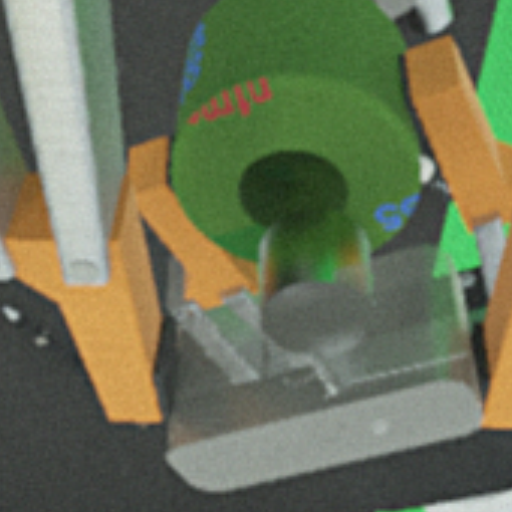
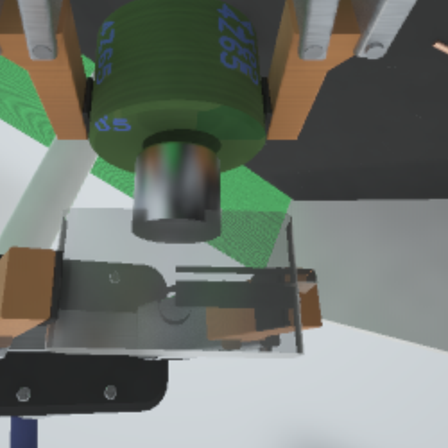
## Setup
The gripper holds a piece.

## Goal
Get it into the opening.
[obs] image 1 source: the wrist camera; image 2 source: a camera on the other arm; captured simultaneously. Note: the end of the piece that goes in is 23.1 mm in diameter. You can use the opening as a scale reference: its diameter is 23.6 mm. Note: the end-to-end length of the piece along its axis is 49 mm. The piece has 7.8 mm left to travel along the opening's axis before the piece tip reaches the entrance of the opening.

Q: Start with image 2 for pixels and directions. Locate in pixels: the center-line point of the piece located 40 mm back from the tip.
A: (174, 312)
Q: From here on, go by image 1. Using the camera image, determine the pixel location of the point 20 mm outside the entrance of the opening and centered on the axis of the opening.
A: (292, 263)
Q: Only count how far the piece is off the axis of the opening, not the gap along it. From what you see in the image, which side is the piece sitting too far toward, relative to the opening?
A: The right
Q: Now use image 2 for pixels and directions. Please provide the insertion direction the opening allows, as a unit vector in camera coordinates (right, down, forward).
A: [0.00, -0.88, 0.47]
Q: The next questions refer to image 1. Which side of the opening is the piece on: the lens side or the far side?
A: the far side
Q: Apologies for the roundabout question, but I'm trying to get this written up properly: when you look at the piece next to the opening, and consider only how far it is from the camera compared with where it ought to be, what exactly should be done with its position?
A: Move it closer to the camera
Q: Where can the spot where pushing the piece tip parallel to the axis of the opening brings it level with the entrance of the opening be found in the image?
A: (314, 221)
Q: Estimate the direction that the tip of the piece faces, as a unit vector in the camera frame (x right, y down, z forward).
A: [-0.04, -0.81, 0.59]
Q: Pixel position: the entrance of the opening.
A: (293, 194)
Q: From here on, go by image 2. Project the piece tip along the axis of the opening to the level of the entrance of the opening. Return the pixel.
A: (177, 133)
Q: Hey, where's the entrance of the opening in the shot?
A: (181, 146)
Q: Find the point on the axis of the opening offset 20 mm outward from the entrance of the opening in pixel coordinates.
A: (182, 211)
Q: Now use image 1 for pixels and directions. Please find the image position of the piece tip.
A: (314, 246)
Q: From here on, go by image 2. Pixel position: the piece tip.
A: (177, 158)
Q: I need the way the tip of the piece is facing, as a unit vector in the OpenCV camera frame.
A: [0.02, -0.88, 0.48]
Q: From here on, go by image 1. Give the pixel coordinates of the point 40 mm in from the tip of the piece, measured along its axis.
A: (320, 400)
